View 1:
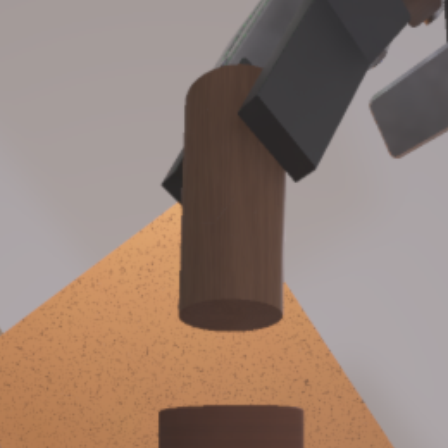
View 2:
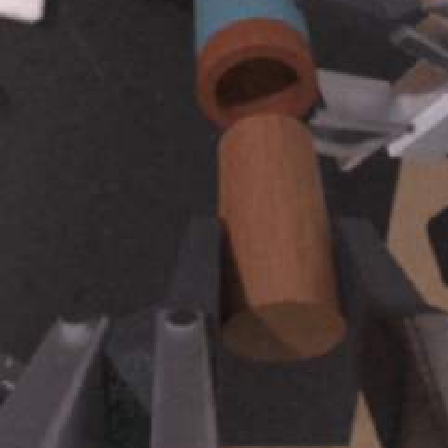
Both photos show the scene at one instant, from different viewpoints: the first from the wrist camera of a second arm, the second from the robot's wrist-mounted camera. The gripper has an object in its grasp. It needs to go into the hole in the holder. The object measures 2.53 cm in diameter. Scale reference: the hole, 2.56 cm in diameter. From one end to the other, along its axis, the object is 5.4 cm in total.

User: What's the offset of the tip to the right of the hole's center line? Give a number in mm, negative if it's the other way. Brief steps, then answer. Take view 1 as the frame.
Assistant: Tip at [230, 317], hole at [230, 410]
Gap along the axis ≈ 22.7 mm
Pushed straight in, it lands at [230, 410]
Its miss has a component of 0.2 px to the right
Scale that way ≈ 4.11 px/mm
Offset = 0.2 / 4.11 = 0.0 mm
Answer: 0.0
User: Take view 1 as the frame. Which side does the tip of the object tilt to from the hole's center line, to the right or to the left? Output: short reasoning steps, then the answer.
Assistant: Tip at [230, 317]
50 mm back along its center line: [235, 118]
If it were straight, that would be at [229, 109]
The difference has a component of 5.9 px to the right
At about 4.11 px/mm, that's 5.9 / 4.11 = 1.4 mm
Its rear end leans asin(1.4 / 50) = 2° that way, so its tip points to the left
Answer: Left
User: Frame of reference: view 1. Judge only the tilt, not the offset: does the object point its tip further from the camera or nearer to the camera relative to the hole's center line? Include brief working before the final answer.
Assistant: Tip at [230, 317]
50 mm back along its center line: [235, 118]
If it were straight, that would be at [229, 109]
The difference has a component of 8.8 px further from the camera
At about 2.56 px/mm, that's 8.8 / 2.56 = 3.4 mm
Its rear end leans asin(3.4 / 50) = 4° that way, so its tip points nearer to the camera
Answer: Nearer
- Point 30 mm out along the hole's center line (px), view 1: [229, 286]
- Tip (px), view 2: [266, 149]
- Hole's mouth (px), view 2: [258, 92]
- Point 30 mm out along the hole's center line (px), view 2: [268, 170]
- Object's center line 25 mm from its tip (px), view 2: [273, 223]
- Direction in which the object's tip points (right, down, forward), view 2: [-0.01, -0.74, 0.68]
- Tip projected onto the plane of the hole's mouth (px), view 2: [258, 92]
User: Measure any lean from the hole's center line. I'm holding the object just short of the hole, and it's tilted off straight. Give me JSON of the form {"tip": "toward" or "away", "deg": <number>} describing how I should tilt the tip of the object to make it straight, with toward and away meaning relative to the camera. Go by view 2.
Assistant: {"tip": "toward", "deg": 4}
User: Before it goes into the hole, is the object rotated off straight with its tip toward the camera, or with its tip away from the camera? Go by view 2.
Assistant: It's rotated with its tip away from the camera.
